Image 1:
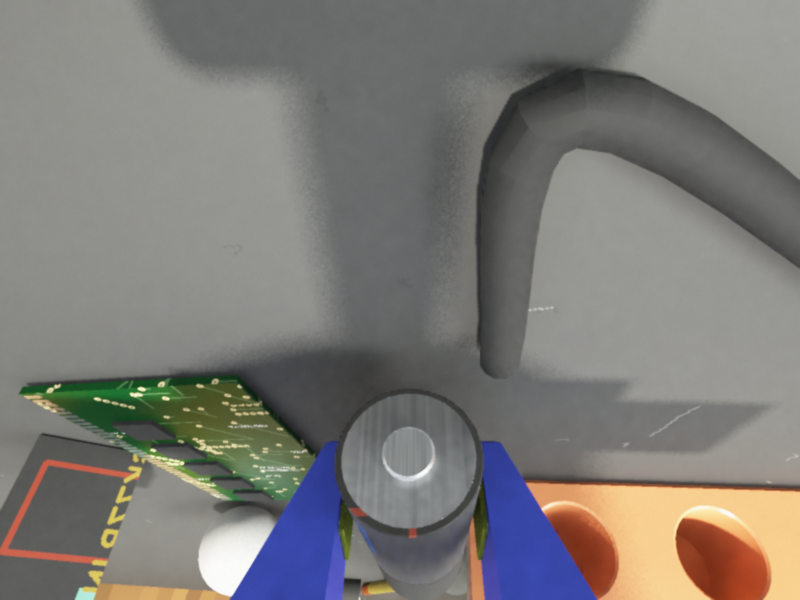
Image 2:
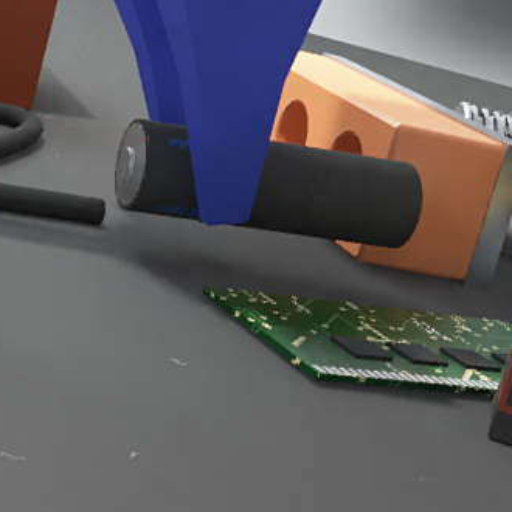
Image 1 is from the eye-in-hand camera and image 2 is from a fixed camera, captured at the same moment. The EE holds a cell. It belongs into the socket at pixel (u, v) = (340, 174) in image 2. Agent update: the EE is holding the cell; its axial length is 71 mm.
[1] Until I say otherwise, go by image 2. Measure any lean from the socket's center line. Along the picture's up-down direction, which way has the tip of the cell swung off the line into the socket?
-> Upward
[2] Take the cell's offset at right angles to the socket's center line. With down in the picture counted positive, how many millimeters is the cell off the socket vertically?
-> 4.8 mm
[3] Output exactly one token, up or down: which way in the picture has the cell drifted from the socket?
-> down
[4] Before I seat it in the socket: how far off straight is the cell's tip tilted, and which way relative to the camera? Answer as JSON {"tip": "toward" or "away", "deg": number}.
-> {"tip": "away", "deg": 2}
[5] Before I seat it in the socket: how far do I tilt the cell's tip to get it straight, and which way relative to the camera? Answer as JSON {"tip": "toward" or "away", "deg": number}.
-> {"tip": "toward", "deg": 2}
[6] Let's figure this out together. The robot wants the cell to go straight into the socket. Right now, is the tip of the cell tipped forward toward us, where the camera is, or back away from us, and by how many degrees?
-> Back away from us, 2 degrees.
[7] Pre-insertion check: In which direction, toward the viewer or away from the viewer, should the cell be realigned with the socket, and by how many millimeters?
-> Away from the viewer, 39.5 mm
